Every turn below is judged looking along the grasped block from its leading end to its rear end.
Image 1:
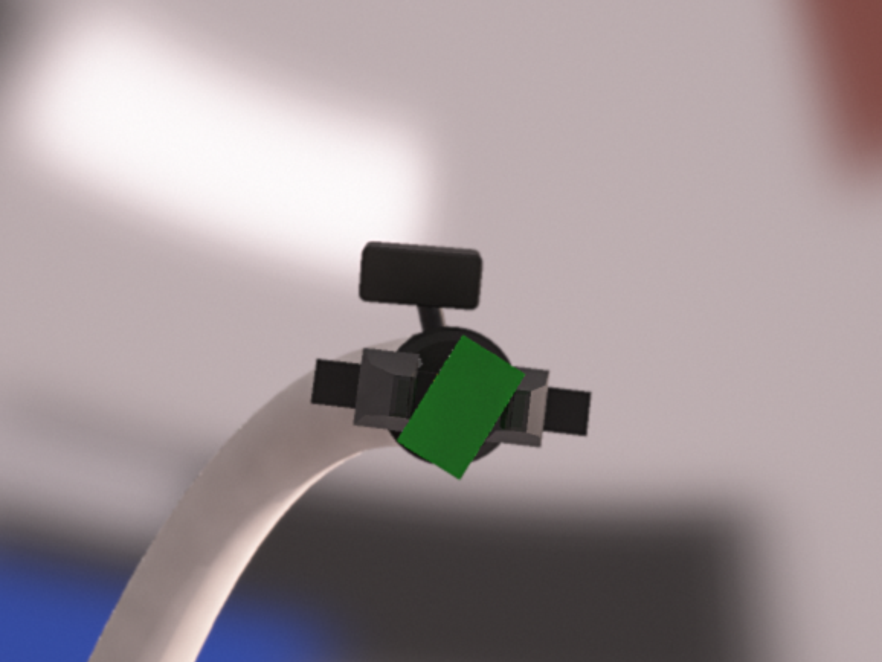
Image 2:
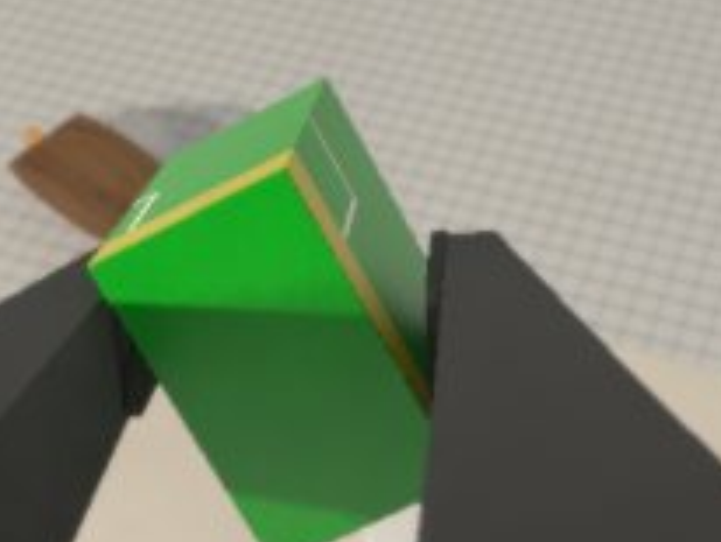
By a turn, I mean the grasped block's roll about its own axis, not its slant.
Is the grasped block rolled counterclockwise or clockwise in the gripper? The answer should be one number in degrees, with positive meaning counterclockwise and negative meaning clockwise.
-25.0
